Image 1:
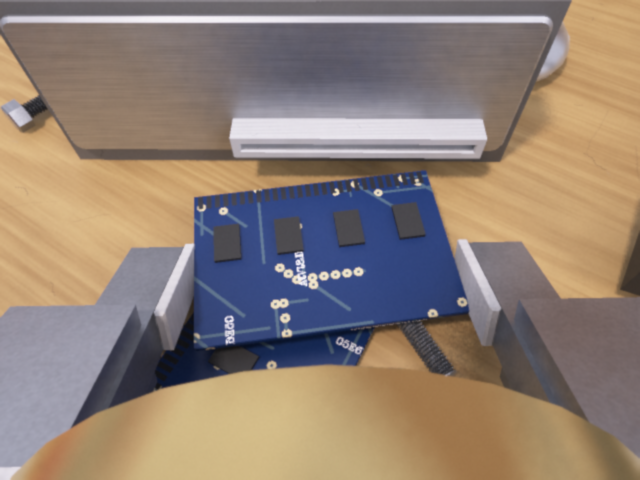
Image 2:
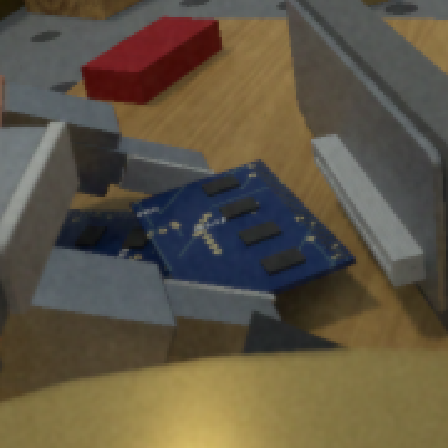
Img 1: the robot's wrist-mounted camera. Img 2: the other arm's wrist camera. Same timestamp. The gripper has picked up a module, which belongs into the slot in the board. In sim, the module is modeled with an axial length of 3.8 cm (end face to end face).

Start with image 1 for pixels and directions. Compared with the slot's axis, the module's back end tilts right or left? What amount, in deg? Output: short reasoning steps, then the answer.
Leading end at [311, 184]
30 mm back along its center line: [329, 294]
If it were straight, that would be at [307, 293]
The difference has a component of 21.5 px right
At about 4.65 px/mm, that's 21.5 / 4.65 = 4.6 mm
Its back end leans asin(4.6 / 30) = 9° that way, so its leading end points left
Final answer: right, 9°

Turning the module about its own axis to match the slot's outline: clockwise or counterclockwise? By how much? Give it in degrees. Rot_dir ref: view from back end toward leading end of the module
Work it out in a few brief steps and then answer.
Across its leading end, its midline runs from [198, 198] to [421, 172]
Matched to the slot, that would run from [198, 198] to [421, 172]
So it's rolled about 0°
Final answer: 0°

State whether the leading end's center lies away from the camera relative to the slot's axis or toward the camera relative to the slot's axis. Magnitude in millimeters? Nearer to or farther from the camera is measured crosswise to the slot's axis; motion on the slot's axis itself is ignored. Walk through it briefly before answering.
Image 1: leading end at [311, 184], slot at [357, 148]
Image 2: leading end at [304, 206], slot at [348, 205]
Let g be the gap along the axis, d the offset away from image 1's camera, and s the offset to the right in image 1
s ≈ -11.3 mm
In image 1 it looks 8.3 mm out along the axis: 0.72 g + 0.69 d + 0.04 s = 8.3
In image 2 it looks -2.3 mm across the axis (down is positive): 0.86 d + 0.52 s = -2.3
Solving: g = 8.2 mm, d = 4.2 mm
Final answer: away, 4.2 mm

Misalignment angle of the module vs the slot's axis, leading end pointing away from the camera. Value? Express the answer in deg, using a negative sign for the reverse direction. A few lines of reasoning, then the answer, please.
Leading end at [311, 184]
30 mm back along its center line: [329, 294]
If it were straight, that would be at [307, 293]
The difference has a component of 2.4 px away from the camera
At about 2.08 px/mm, that's 2.4 / 2.08 = 1.2 mm
Its back end leans asin(1.2 / 30) = 2° that way, so its leading end points toward the camera
Final answer: -2
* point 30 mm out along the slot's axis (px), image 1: [360, 250]
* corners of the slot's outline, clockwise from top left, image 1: [241, 144], [474, 146], [471, 152], [242, 151]
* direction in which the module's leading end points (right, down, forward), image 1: [-0.14, -0.85, 0.51]
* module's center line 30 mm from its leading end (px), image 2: [191, 246]
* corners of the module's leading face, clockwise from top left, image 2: [262, 160], [354, 255], [355, 261], [262, 165]
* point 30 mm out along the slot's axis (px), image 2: [225, 234]
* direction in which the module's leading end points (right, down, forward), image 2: [0.88, -0.29, 0.37]
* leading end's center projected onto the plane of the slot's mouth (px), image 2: [336, 198]
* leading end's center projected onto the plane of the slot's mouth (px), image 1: [312, 159]
